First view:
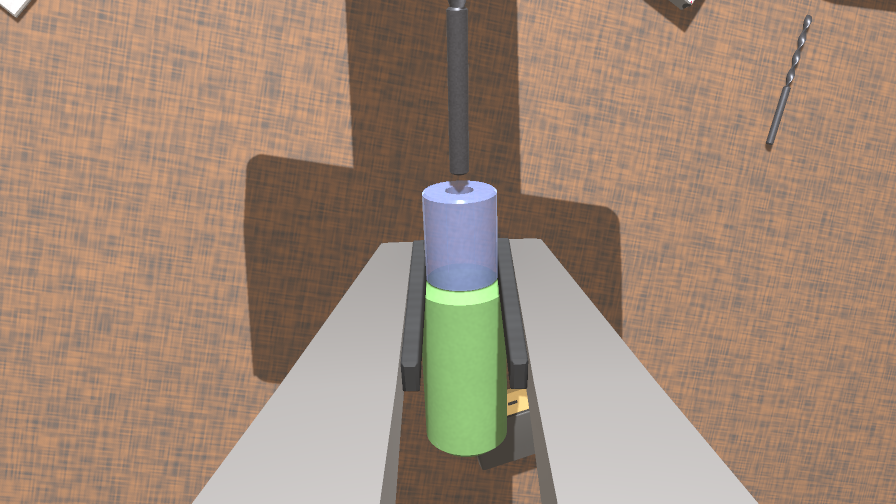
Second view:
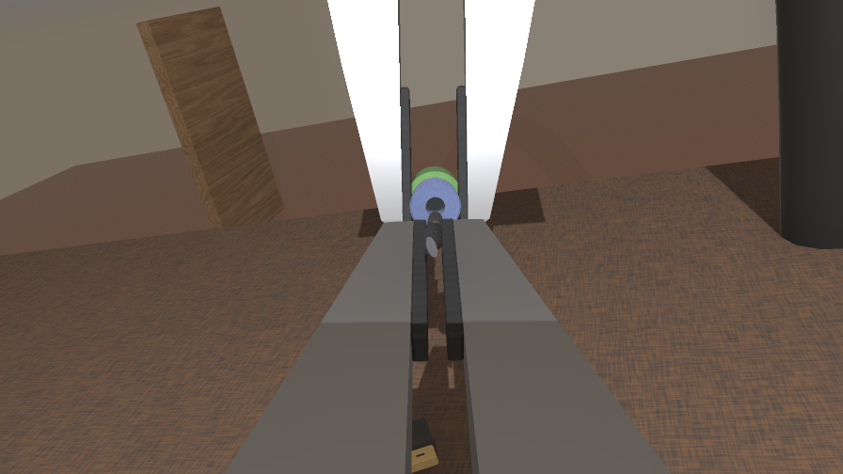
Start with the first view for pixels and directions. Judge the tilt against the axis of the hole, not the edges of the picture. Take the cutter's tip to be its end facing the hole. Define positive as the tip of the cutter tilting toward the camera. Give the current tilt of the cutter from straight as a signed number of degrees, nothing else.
-2.9
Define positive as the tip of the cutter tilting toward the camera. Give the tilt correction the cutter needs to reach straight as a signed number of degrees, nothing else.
2.9
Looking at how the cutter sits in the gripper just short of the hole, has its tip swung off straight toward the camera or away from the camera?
Its tip has swung 2.9° away from the camera.
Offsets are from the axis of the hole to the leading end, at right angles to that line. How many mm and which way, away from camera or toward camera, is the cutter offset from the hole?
2.5 mm away from the camera.
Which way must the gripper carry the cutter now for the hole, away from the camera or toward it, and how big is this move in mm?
Toward the camera, 2.5 mm.
